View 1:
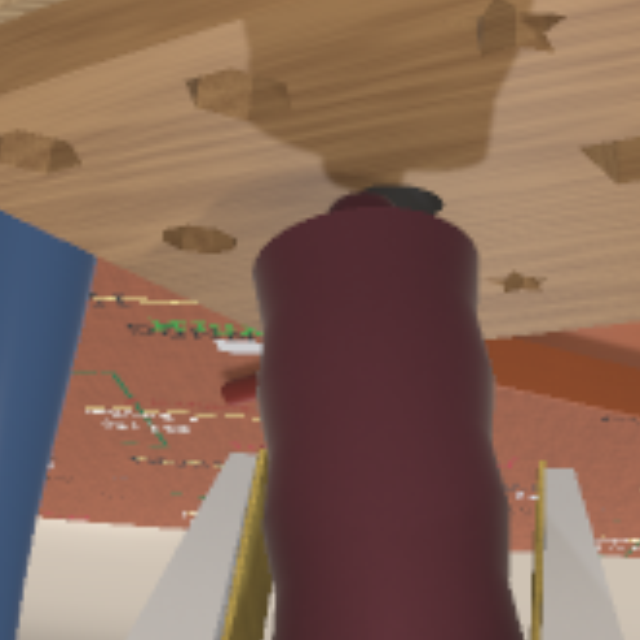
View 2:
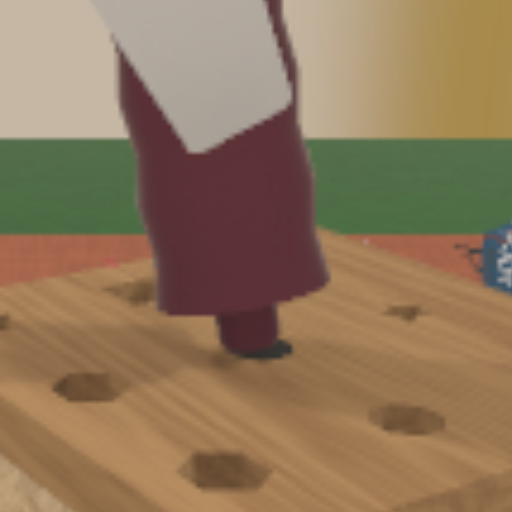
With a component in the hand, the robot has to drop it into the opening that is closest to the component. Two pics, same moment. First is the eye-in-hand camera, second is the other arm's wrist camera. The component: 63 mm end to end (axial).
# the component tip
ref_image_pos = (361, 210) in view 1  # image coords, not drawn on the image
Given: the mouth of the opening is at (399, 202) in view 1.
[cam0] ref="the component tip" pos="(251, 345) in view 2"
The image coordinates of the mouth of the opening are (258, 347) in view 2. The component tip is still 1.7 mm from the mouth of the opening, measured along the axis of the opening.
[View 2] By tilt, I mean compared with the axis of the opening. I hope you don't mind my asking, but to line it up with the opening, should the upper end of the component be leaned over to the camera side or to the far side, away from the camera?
Camera side
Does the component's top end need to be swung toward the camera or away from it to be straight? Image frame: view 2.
The top end needs to be swung toward the camera.
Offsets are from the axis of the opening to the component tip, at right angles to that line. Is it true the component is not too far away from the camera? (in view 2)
Yes
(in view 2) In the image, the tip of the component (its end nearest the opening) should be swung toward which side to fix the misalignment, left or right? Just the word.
left
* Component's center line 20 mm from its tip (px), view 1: (376, 399)
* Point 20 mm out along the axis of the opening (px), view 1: (384, 402)
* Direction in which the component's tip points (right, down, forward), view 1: [-0.10, -0.88, 0.47]
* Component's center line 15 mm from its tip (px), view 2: (231, 225)
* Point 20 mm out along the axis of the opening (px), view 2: (267, 192)
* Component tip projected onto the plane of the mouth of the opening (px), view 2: (250, 357)
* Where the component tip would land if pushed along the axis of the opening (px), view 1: (362, 194)
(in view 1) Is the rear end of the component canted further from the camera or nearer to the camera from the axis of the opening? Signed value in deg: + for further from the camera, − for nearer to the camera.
-12
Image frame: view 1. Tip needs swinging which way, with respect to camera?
Toward the camera.
